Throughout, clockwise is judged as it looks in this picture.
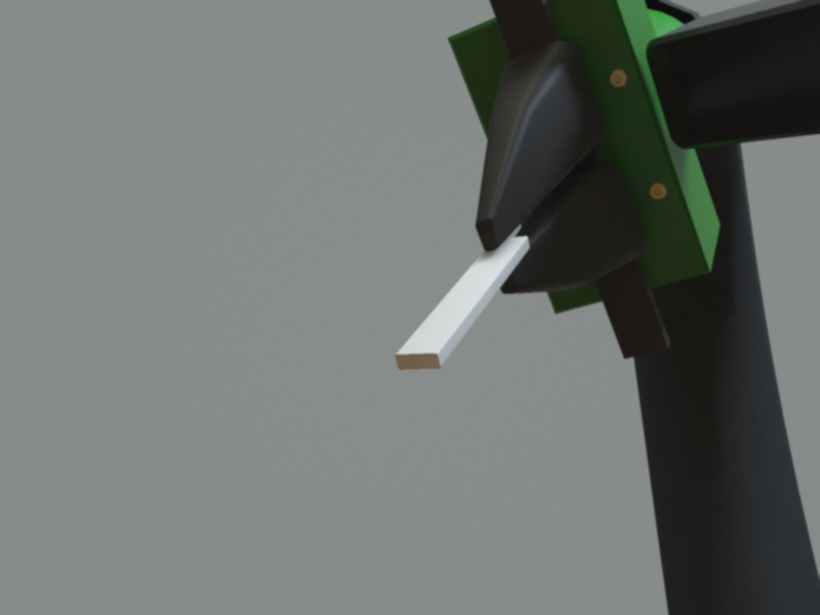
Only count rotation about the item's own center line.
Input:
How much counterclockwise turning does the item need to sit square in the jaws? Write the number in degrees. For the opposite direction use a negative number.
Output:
12
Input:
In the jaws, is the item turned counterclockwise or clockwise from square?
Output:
clockwise
